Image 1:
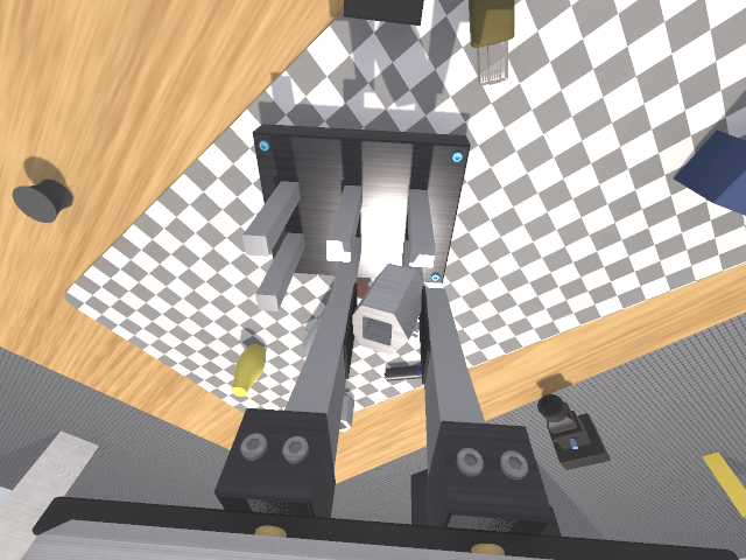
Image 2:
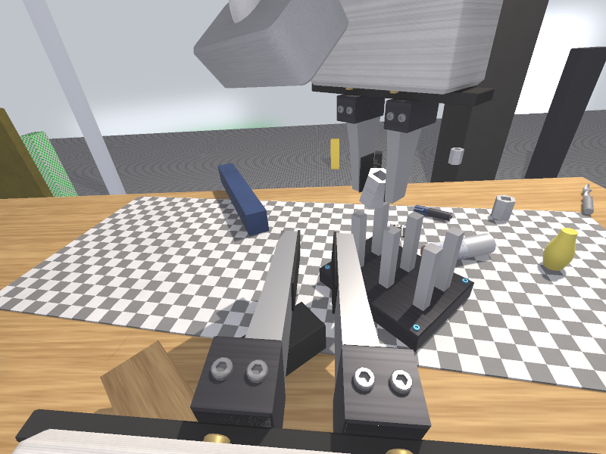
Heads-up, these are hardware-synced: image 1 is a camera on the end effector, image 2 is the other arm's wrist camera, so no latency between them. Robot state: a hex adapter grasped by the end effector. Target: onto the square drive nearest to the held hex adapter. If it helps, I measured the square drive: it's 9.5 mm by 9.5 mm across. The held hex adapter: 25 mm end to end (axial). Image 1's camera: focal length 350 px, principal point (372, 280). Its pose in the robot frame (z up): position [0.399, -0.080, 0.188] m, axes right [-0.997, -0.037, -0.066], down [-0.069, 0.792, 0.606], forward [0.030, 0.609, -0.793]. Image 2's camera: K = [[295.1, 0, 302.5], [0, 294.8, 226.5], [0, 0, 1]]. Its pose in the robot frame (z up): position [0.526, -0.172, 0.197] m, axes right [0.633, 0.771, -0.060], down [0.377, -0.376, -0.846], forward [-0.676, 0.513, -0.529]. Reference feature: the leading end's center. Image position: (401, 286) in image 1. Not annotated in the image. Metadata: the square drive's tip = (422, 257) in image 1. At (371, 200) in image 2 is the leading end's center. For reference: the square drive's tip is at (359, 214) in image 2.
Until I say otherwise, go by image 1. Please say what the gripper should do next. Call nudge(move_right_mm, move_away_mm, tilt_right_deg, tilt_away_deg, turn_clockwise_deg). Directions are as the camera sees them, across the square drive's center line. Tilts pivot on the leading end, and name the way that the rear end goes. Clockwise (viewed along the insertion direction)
nudge(8.4, -3.2, 18, 3, 2)
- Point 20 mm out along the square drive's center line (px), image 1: (424, 288)
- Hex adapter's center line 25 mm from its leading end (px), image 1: (377, 330)
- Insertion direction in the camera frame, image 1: [0.07, -0.61, 0.79]
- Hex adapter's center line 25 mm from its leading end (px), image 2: (381, 175)
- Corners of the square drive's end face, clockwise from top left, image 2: (351, 214), (358, 210), (367, 214), (359, 218)
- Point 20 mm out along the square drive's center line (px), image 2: (360, 192)
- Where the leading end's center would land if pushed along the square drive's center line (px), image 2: (370, 215)
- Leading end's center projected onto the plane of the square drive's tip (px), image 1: (401, 264)
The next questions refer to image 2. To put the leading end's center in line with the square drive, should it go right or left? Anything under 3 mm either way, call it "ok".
Left
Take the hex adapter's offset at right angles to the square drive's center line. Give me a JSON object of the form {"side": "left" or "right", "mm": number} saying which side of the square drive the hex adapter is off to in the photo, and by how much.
{"side": "right", "mm": 8.9}
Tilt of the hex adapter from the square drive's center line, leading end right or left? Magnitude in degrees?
Left, 14 deg
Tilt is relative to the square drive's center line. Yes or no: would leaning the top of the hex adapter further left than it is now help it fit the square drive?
yes
